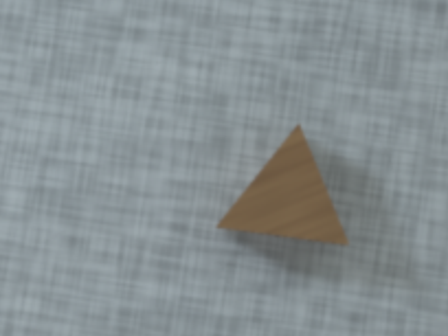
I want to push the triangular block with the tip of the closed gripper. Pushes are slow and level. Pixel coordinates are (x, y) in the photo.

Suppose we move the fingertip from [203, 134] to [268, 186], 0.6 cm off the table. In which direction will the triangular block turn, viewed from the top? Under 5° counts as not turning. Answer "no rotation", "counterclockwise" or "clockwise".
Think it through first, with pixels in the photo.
In the photo, it goes mostly right.
The center of mass is at [285, 199].
The push's line passes through the center of mass.
Pushing right, through the center of mass, slides it with almost no turn.
Answer: no rotation
